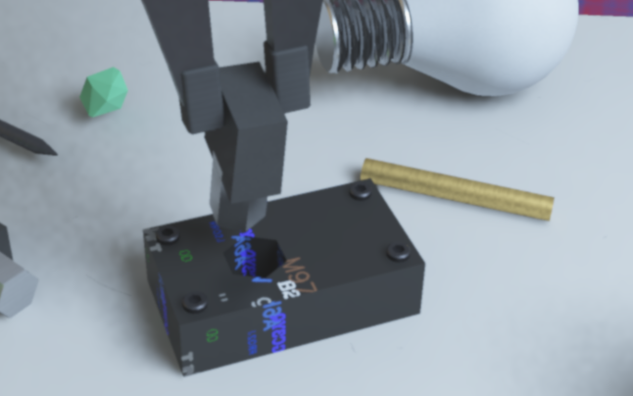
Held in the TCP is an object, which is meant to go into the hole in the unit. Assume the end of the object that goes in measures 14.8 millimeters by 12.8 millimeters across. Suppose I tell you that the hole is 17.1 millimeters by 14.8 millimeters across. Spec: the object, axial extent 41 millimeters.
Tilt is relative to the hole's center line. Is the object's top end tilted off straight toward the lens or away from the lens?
Toward the lens, 8 degrees.

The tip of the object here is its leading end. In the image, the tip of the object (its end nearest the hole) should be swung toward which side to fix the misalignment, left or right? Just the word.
right

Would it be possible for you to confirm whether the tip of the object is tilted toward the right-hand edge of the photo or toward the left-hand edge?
It is tilted toward the left-hand edge.

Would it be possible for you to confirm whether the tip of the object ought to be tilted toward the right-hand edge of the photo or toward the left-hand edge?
It ought to be tilted toward the right-hand edge.

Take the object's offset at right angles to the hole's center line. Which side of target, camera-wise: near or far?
Far.

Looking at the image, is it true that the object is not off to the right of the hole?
Yes

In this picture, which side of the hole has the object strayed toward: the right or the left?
It has strayed toward the left.

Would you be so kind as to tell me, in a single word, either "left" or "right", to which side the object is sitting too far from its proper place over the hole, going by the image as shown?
left
